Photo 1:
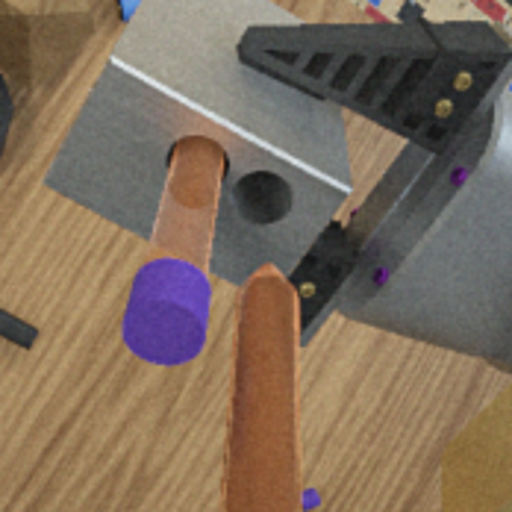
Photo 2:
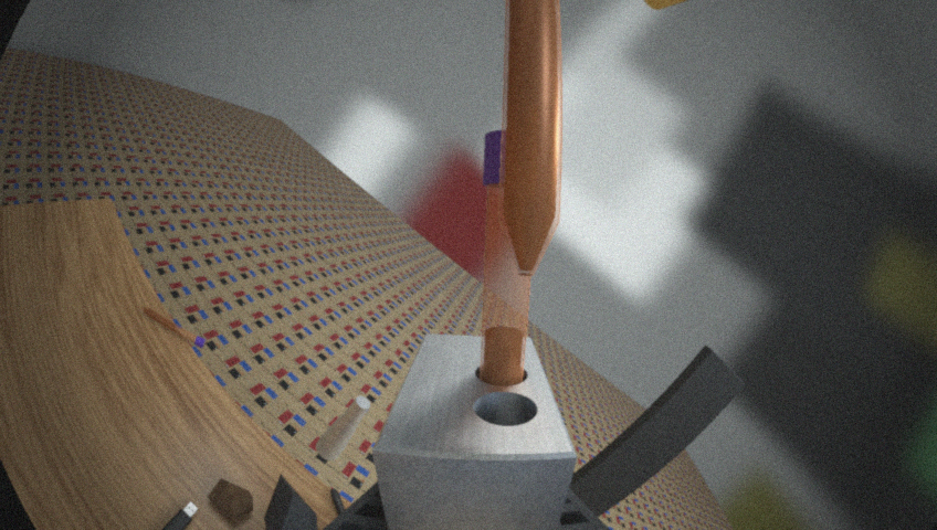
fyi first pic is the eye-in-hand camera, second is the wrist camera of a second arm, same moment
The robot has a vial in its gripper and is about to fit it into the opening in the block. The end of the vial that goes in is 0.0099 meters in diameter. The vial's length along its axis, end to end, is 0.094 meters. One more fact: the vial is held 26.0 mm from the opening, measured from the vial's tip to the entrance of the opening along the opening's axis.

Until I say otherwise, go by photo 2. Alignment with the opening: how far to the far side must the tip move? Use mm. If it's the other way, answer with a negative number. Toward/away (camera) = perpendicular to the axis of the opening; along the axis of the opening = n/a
0.7

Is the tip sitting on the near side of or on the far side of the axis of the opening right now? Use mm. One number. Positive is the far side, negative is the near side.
-0.7

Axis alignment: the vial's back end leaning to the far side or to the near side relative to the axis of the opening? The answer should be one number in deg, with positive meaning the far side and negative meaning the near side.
0

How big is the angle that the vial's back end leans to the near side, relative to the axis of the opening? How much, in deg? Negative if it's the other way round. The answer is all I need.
0

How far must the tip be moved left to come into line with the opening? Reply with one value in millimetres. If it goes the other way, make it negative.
1.8
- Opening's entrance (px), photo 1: (262, 198)
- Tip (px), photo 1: (268, 269)
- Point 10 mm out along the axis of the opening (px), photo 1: (260, 224)
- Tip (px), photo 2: (525, 274)
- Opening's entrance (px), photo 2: (505, 407)
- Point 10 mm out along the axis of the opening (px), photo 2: (509, 361)
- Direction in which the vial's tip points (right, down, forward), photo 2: [-0.04, 0.99, 0.13]
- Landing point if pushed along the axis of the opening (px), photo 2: (515, 410)
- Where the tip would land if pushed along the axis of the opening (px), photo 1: (271, 193)

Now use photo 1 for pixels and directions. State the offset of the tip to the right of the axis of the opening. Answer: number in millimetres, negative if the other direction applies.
1.7

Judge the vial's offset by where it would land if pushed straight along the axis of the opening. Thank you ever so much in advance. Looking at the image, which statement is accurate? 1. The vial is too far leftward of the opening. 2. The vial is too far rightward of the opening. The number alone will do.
2
